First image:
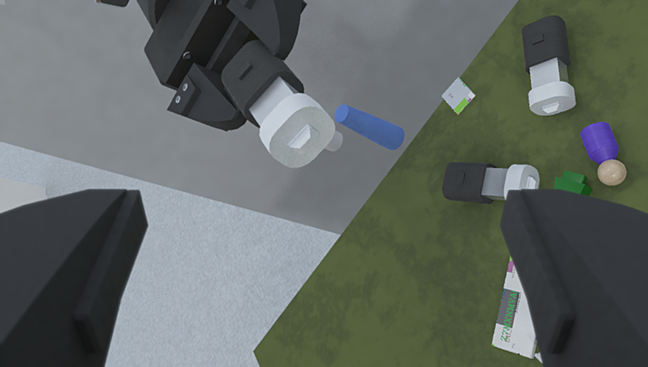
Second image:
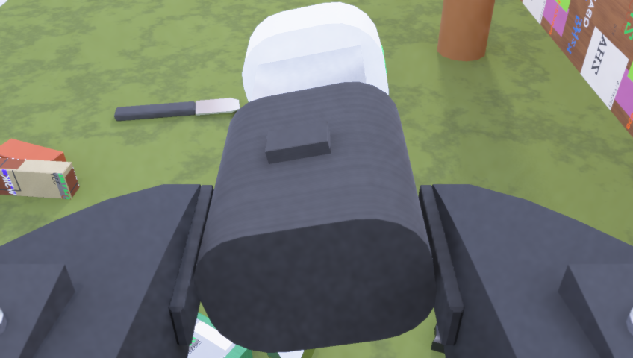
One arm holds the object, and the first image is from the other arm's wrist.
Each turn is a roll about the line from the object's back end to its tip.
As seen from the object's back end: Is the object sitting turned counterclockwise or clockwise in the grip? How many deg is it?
12 degrees counterclockwise

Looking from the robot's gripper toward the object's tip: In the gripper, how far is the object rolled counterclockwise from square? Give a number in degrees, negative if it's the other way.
12

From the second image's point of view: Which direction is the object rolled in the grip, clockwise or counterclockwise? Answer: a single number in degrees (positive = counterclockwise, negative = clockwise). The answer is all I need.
12
